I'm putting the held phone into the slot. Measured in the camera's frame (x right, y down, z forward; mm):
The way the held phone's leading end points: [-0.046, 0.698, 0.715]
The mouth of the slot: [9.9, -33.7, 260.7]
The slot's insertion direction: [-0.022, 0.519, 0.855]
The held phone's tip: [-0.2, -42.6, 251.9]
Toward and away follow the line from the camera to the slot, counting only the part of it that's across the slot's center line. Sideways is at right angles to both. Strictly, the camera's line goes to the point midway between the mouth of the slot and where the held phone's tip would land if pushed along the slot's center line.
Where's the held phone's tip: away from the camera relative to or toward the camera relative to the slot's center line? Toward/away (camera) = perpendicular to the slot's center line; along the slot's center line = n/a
away

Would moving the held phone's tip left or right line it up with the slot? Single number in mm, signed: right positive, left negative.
10.5

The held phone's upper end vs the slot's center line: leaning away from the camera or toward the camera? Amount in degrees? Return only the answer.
away, 13.1°

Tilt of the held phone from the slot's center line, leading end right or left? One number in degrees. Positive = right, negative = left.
-0.7
